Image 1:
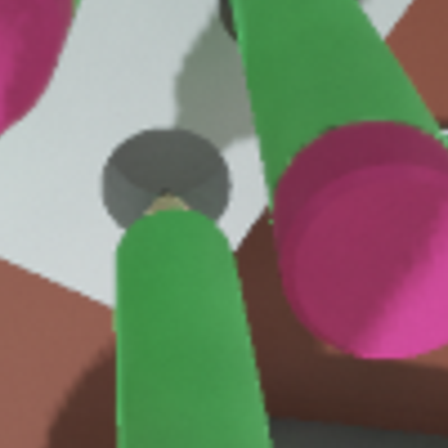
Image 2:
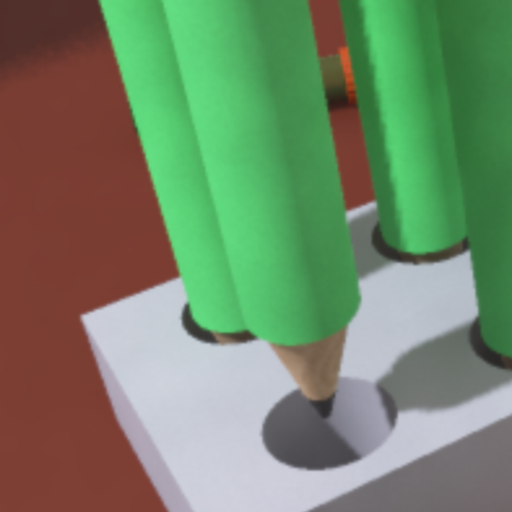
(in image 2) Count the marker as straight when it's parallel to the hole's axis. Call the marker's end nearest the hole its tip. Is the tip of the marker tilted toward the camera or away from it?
away
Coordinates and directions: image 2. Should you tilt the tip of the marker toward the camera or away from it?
toward
